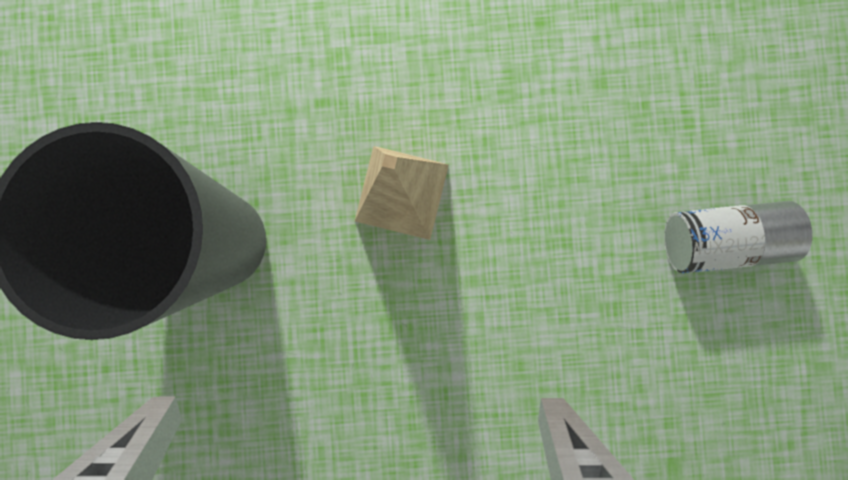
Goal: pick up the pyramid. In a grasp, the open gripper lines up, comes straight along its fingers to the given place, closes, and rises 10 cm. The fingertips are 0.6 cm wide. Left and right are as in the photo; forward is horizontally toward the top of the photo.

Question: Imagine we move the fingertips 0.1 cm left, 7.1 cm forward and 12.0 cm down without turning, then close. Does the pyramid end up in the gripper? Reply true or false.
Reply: true

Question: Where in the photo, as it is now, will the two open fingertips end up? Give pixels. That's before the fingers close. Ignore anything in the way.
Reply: (307, 166) and (477, 166)

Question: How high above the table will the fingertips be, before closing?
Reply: 7.3 cm

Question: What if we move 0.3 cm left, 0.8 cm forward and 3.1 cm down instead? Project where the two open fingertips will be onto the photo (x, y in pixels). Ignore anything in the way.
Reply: (224, 346) and (504, 346)

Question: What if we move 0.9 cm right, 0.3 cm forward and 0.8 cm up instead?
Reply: (208, 403) and (597, 404)

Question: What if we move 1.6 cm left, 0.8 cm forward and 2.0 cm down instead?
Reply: (150, 352) and (454, 353)

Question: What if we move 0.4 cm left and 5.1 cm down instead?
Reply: (244, 360) and (490, 361)

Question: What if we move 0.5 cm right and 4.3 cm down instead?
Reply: (265, 365) and (523, 366)

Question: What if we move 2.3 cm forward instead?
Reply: (180, 297) and (538, 298)

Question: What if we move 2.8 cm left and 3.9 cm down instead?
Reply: (142, 368) and (407, 369)
